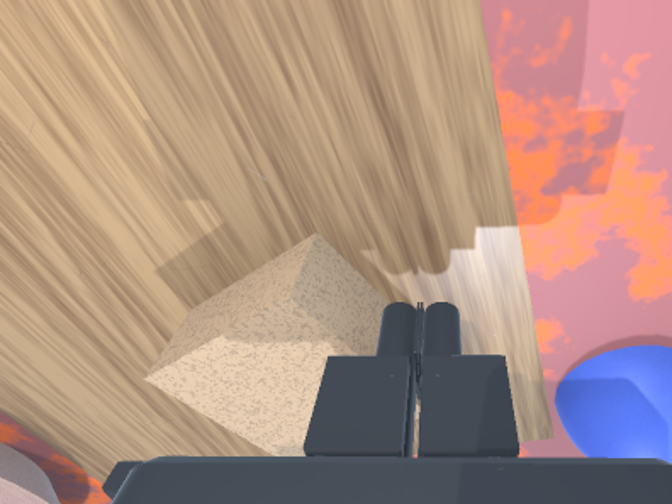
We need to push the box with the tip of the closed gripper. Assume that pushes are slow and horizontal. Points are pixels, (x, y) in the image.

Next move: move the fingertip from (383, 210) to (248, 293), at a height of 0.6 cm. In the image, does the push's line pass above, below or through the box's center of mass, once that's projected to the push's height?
Above it

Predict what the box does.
It slides, and turns counterclockwise by about 55° (seen from above).
